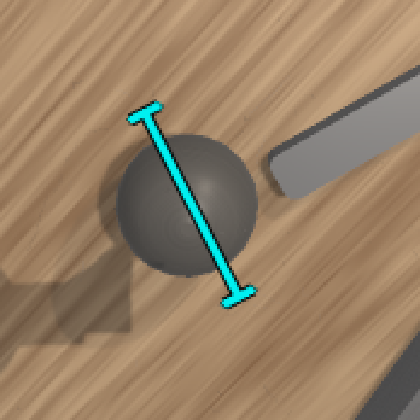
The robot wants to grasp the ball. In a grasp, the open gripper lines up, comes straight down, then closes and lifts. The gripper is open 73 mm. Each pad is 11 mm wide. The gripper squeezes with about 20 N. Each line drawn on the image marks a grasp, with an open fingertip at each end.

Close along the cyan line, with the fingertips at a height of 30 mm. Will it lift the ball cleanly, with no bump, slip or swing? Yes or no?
Yes
